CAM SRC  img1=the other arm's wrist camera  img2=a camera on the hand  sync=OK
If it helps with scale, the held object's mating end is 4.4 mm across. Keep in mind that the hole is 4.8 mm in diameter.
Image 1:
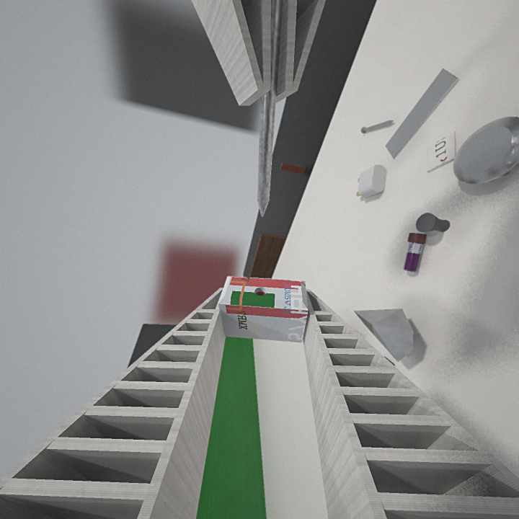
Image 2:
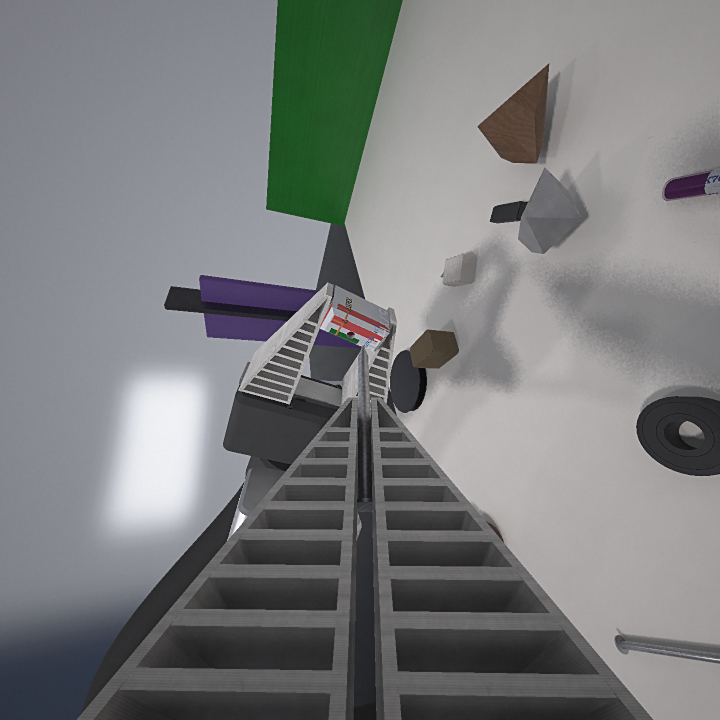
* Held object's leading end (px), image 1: [262, 216]
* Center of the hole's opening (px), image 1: [260, 291]
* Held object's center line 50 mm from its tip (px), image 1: [271, 25]
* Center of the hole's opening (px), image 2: [350, 335]
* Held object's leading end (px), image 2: [363, 345]
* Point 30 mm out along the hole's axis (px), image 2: [347, 375]
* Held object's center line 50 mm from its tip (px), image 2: [364, 453]
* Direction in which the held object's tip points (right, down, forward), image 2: [0.00, -0.74, 0.68]
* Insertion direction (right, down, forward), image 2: [0.02, -0.69, 0.72]
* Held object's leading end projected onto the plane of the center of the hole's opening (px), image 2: [364, 313]
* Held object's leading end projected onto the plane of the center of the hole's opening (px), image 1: [262, 266]
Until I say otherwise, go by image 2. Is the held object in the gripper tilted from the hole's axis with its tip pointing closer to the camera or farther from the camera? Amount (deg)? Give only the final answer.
Closer, 4°
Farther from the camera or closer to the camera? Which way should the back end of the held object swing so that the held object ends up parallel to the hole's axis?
Closer
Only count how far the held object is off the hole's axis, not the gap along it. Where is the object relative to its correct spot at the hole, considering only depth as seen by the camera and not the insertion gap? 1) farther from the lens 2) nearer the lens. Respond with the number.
2
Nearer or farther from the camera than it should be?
nearer
